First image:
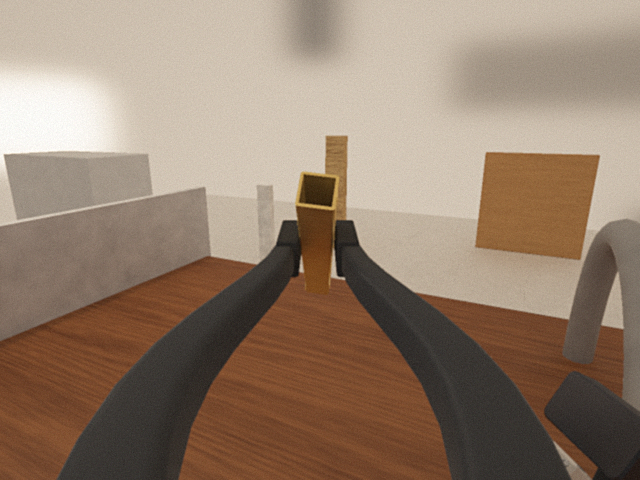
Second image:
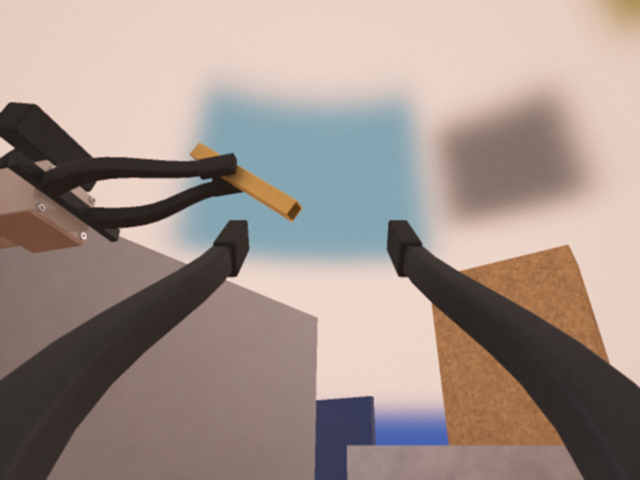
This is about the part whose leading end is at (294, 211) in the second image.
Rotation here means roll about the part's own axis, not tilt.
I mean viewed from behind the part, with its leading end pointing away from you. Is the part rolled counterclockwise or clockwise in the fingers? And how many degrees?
Clockwise, 8.0 degrees
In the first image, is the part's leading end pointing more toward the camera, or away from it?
Away
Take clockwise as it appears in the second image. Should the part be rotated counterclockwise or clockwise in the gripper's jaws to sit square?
Clockwise
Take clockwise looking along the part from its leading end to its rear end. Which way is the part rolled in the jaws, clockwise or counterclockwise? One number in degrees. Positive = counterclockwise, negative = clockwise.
8.0
